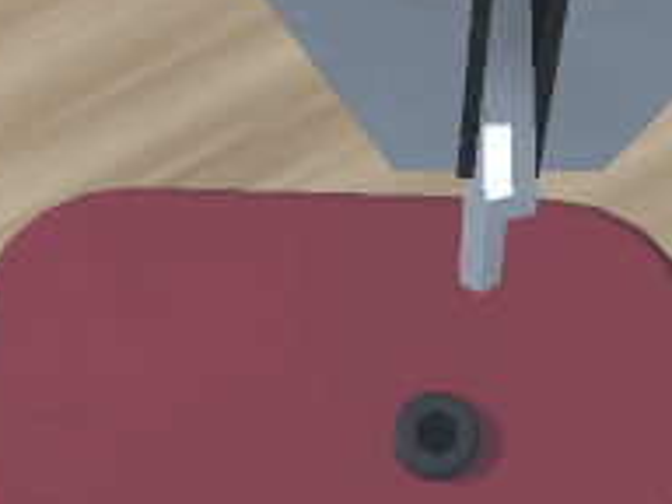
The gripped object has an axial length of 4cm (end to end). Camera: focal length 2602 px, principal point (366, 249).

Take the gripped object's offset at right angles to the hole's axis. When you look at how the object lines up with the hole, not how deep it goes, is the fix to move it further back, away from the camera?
No
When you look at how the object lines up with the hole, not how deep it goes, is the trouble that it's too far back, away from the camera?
Yes
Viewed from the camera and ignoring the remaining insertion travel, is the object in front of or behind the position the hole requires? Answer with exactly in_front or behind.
behind
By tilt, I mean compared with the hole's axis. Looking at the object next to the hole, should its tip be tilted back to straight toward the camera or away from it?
Its tip should be tilted back away from the camera.
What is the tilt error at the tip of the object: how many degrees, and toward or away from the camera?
4° toward the camera
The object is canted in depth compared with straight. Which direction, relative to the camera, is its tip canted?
Toward the camera
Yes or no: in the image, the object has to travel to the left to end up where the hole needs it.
Yes
